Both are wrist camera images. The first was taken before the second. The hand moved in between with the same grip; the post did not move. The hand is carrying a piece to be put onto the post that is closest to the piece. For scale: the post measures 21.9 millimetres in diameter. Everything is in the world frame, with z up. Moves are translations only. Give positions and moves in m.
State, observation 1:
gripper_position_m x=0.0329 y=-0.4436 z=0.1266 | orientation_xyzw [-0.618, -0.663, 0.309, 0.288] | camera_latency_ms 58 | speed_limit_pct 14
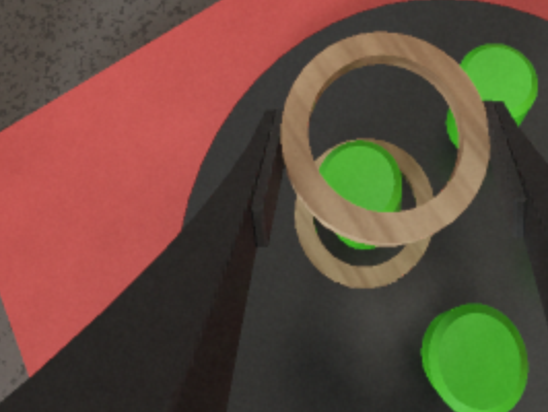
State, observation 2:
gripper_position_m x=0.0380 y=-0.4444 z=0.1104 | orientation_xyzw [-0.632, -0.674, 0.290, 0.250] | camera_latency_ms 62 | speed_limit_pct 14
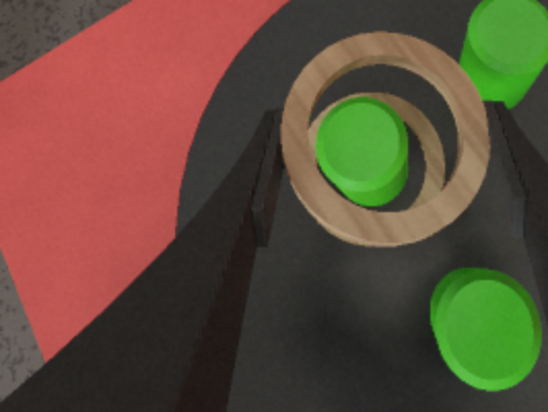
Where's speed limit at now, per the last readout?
14%

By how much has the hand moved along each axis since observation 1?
x=0.0051 y=-0.0008 z=-0.0162

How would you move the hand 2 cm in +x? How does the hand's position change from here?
x=0.0200 y=0.0000 z=0.0000
